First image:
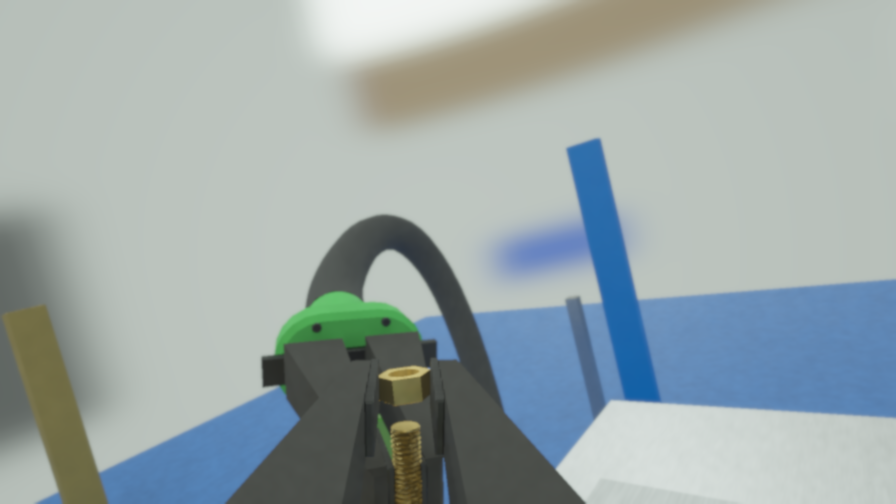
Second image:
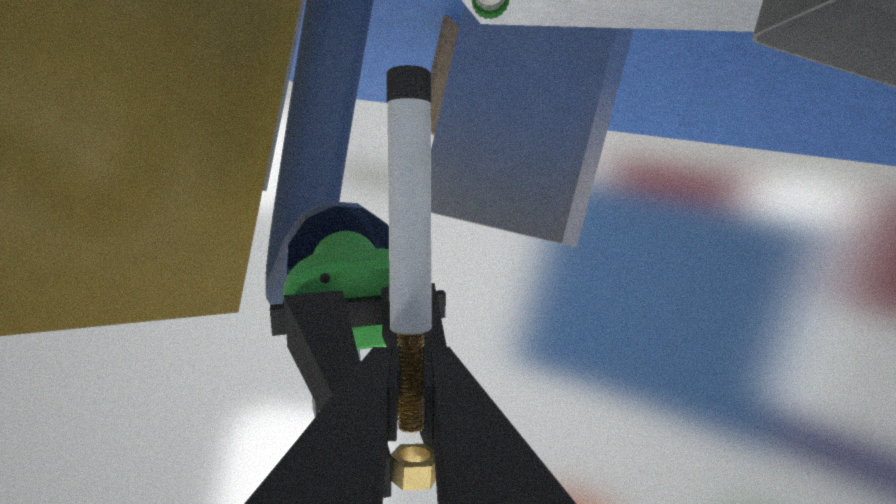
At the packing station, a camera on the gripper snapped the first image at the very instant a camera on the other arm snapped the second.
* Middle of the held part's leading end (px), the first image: (406, 397)
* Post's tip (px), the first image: (405, 425)
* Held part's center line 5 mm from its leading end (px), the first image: (404, 379)
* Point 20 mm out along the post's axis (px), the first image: (403, 351)
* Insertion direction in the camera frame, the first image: [0.03, 1.00, -0.02]
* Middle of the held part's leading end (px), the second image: (414, 454)
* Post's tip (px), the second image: (411, 427)
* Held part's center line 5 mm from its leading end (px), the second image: (413, 471)
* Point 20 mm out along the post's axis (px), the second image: (412, 493)
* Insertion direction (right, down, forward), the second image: [0.00, -1.00, -0.09]
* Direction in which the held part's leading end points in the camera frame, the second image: [0.06, -1.00, -0.08]
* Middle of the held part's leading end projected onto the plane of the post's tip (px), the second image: (414, 430)
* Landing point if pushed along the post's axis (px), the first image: (406, 423)
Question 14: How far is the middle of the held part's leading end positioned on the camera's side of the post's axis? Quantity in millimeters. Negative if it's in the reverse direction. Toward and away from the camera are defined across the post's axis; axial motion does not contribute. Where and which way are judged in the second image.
2.0
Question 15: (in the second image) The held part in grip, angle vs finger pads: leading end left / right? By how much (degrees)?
Right, 6°
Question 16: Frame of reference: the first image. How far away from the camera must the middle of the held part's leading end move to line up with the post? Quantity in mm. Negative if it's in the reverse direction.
-2.1
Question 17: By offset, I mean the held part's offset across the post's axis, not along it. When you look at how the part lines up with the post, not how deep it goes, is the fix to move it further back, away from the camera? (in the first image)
No
